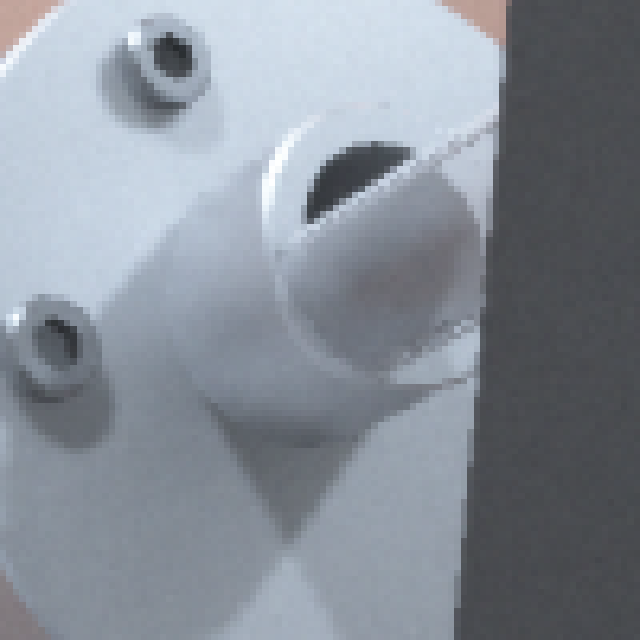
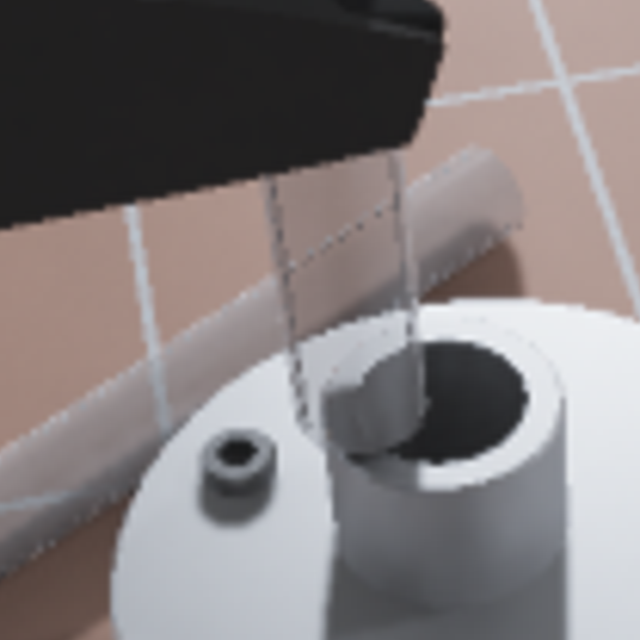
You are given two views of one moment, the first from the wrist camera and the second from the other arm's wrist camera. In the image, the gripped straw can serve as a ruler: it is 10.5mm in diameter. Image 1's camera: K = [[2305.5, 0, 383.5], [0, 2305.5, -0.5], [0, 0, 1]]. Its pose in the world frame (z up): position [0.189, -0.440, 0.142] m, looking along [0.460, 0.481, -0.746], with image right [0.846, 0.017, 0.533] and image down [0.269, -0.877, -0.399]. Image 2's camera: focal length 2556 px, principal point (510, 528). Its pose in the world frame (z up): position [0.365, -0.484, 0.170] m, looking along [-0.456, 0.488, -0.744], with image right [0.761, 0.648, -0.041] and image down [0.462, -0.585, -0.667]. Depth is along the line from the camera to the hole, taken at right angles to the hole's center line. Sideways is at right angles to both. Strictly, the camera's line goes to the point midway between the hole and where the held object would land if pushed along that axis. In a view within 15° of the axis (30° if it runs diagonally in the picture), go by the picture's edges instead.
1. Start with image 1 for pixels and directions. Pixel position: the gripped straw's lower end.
(348, 299)
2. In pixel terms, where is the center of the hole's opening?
(396, 242)
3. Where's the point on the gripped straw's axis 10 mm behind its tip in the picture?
(436, 248)
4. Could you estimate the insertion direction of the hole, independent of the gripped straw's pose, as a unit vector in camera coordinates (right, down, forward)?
[-0.53, 0.40, 0.75]
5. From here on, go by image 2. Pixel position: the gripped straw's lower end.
(360, 406)
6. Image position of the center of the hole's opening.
(441, 400)
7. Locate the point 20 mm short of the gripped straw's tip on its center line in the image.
(337, 214)
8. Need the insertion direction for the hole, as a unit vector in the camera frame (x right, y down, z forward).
[0.04, 0.67, 0.74]
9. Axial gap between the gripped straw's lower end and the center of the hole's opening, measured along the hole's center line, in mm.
0.9 mm
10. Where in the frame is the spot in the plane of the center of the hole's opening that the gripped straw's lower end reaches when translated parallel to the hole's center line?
(361, 414)
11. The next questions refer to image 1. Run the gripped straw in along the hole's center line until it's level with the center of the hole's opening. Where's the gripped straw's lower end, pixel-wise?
(341, 303)
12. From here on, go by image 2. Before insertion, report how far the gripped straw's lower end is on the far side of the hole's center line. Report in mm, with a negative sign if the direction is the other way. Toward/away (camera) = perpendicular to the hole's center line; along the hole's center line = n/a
-0.6
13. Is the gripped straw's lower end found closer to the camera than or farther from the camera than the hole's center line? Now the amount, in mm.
closer, 0.6 mm
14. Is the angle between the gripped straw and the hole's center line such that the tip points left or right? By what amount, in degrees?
0°
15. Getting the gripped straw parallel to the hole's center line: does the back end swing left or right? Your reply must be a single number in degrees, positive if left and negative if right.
0
